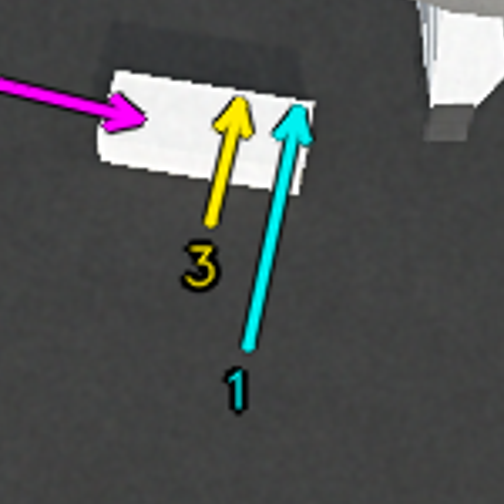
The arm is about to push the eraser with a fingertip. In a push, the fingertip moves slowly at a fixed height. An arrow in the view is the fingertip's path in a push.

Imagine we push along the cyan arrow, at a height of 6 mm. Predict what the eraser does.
It slides, and turns counterclockwise by about 50° (seen from above).

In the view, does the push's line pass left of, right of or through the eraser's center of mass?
Right of it

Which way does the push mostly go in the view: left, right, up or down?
up

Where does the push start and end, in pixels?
From (248, 346) to (298, 111)
